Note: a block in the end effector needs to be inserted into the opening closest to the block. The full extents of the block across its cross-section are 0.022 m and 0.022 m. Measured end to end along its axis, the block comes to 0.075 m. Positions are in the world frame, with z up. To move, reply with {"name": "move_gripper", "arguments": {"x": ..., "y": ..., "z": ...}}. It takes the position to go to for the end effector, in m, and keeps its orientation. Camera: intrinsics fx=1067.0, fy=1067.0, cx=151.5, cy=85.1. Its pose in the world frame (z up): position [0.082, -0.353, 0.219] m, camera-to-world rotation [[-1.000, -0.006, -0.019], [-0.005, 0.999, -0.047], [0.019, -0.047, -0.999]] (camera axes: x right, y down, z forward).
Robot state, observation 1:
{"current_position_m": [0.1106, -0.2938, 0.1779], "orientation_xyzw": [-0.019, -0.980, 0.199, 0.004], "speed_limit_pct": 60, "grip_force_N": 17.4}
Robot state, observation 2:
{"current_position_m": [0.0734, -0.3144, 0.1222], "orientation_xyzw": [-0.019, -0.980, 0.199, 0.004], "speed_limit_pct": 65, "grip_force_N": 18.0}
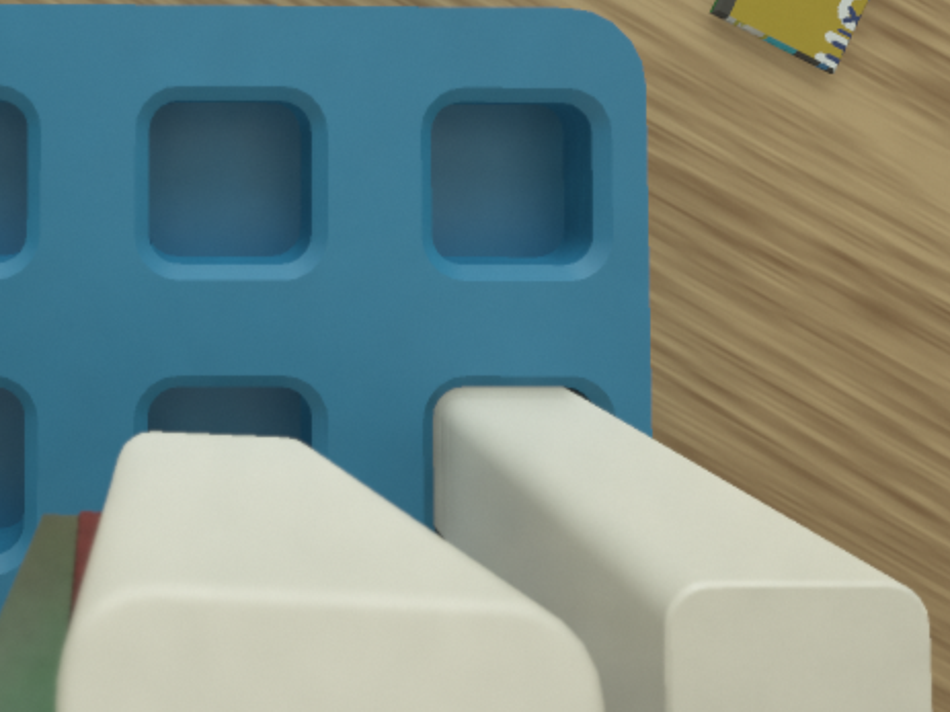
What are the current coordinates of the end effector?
[0.0734, -0.3144, 0.1222]
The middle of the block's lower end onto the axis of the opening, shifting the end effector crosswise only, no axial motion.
{"name": "move_gripper", "arguments": {"x": 0.0686, "y": -0.3107, "z": 0.1222}}
